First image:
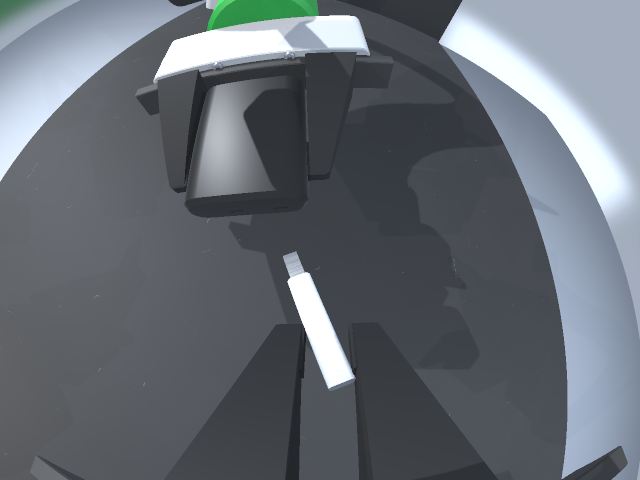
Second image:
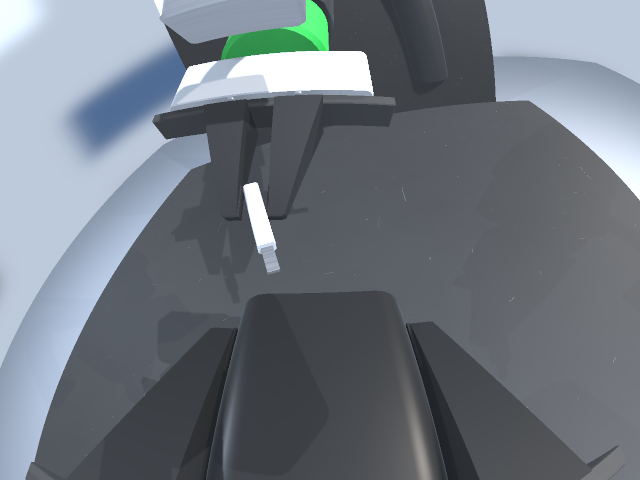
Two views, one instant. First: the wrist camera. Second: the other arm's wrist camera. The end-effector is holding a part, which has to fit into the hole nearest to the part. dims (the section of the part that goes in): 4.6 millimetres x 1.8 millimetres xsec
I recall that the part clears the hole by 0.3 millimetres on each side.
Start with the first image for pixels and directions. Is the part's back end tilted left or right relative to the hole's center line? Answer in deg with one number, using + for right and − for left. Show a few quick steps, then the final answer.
Tip at (289, 255)
30 mm back along its center line: (322, 337)
If it were straight, that would be at (293, 349)
The difference has a component of 26.5 px right
At about 3.49 px/mm, that's 26.5 / 3.49 = 7.6 mm
Its back end leans asin(7.6 / 30) = 15° that way, so its tip points left
Answer: 15
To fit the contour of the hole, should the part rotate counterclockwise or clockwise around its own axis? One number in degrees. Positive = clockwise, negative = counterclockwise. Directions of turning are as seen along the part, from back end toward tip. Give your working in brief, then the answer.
Across its tip, its midline runs from (283, 257) to (296, 252)
Matched to the hole, that would run from (283, 257) to (296, 252)
So it's rolled about 0°
Answer: 0
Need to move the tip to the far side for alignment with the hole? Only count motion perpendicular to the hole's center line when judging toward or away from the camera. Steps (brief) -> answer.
The first image: tip at (289, 255), hole at (281, 208)
The second image: tip at (274, 271), hole at (278, 315)
Let g be the gap along the axis, d the offset away from the first image's camera, and s the offset to the right in the first image
s ≈ 2.6 mm
In the first image it looks 15.1 mm out along the axis: 0.92 g + 0.38 d - 0.01 s = 15.1
In the second image it looks 15.0 mm out along the axis: 0.73 g - 0.64 d - 0.23 s = 15.0
Solving: g = 18.0 mm, d = -3.8 mm
Answer: yes
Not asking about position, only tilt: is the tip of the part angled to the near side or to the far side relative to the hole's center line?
far side
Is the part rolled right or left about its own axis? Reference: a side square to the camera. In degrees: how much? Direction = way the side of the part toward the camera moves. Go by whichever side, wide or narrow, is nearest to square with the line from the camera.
Hard to tell from this view: probably between 7° left and 26° right. I'd look again from closer, or from another side.
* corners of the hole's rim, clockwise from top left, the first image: (273, 207), (288, 206), (289, 209), (274, 210)
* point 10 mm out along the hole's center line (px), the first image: (281, 235)
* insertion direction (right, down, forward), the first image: [-0.05, -0.96, 0.27]
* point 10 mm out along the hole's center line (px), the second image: (281, 294)
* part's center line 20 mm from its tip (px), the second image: (261, 228)
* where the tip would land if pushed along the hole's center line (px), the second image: (267, 307)
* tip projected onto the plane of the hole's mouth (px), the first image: (288, 203)
